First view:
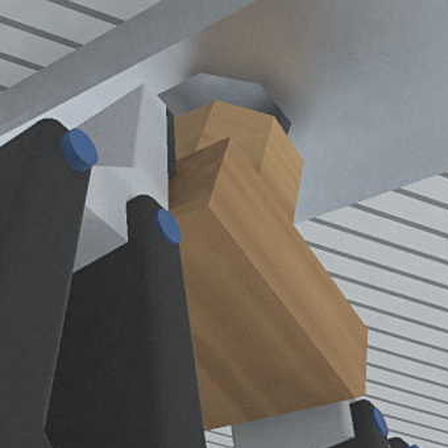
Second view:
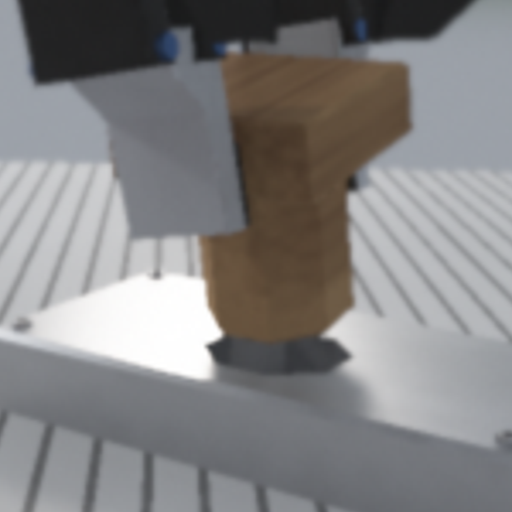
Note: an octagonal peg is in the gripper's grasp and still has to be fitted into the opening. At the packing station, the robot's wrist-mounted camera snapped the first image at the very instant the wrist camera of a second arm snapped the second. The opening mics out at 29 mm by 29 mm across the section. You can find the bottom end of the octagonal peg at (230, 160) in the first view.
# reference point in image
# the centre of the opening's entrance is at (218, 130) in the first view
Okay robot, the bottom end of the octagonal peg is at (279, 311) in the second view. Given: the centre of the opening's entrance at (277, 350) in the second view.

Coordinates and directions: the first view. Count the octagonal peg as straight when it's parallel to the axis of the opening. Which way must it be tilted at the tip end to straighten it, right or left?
left

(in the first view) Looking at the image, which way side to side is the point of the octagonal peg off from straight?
Right

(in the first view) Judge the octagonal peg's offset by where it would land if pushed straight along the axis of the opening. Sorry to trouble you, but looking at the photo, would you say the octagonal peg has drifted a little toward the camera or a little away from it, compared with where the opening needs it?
away

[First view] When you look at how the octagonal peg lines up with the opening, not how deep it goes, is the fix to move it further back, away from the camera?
No

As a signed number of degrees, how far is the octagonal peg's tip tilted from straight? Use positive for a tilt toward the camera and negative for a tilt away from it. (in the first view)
-9°

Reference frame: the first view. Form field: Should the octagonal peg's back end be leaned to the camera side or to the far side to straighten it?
The back end should be leaned 9° to the far side.

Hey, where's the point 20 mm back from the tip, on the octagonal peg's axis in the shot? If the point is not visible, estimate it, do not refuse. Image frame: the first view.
(210, 223)

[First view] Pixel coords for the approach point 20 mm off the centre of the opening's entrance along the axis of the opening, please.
(208, 201)

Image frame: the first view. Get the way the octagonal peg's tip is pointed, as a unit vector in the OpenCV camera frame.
[0.20, -0.58, 0.79]

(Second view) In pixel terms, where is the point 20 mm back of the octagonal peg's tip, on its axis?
(271, 220)

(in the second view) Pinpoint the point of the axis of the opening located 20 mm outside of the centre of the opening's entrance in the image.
(280, 253)

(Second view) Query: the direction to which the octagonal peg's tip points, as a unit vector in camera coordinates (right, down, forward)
[0.09, 0.96, 0.28]

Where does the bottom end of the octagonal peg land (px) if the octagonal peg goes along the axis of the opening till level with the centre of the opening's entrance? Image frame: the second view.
(278, 344)

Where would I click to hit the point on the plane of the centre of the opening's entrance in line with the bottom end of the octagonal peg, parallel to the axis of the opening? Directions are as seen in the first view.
(233, 137)

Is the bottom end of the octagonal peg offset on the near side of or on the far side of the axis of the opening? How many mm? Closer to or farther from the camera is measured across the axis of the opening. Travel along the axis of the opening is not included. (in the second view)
3.7 mm to the far side

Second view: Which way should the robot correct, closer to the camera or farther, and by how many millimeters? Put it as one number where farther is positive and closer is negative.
-3.7 mm
